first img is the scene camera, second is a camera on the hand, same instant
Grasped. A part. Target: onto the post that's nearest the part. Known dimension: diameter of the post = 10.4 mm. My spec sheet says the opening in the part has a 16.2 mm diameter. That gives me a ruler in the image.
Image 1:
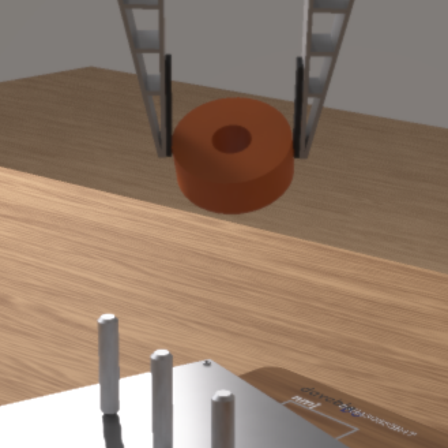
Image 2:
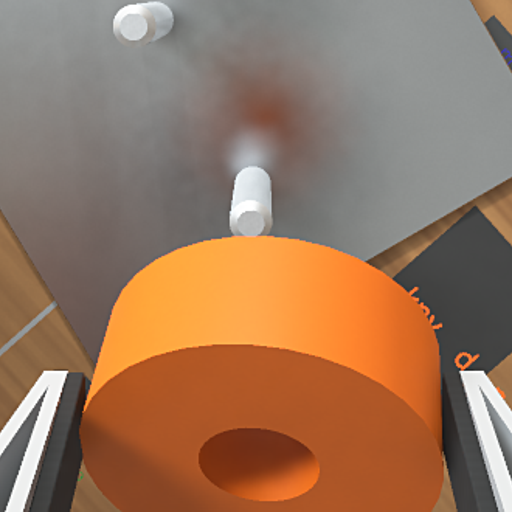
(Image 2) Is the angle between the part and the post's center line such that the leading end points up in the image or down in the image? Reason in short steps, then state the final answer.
Leading end at (272, 353)
10 mm back along its center line: (265, 411)
If it were straight, that would be at (273, 379)
The difference has a component of 36.9 px down in the image
At about 7.07 px/mm, that's 36.9 / 7.07 = 5.2 mm
Its tail end leans asin(5.2 / 10) = 31° that way, so its leading end points up in the image
Answer: Up
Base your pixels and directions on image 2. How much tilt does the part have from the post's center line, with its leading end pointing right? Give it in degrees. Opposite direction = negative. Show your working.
Leading end at (272, 353)
10 mm back along its center line: (265, 411)
If it were straight, that would be at (273, 379)
The difference has a component of 7.7 px left
At about 7.22 px/mm, that's 7.7 / 7.22 = 1.1 mm
Its tail end leans asin(1.1 / 10) = 6° that way, so its leading end points right
Answer: +6
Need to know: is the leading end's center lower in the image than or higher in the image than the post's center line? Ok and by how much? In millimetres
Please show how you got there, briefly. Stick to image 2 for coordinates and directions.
Leading end at (272, 353), post at (250, 223)
Gap along the axis ≈ 98.3 mm
Pushed straight on, it lands at (269, 211)
Its miss has a component of 11.8 px up in the image
Scale that way ≈ 4.12 px/mm
Offset = 11.8 / 4.12 = 2.9 mm
Answer: Higher, 2.9 mm
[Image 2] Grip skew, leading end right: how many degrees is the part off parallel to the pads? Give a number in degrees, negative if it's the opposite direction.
+6
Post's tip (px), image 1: (223, 393)
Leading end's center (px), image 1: (235, 171)
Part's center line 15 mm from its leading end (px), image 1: (232, 145)
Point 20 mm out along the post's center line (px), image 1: (223, 350)
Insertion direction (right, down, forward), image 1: [-0.03, 0.94, 0.33]
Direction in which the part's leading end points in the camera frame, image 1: [0.03, 0.63, 0.78]
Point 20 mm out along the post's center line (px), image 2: (249, 243)
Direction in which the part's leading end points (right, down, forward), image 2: [0.11, -0.57, 0.82]
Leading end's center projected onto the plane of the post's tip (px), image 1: (233, 390)
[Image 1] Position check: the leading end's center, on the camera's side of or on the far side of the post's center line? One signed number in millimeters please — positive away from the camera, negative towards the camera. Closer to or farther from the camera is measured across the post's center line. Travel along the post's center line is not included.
+3.0
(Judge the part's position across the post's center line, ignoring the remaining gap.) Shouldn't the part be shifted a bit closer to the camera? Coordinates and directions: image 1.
Yes
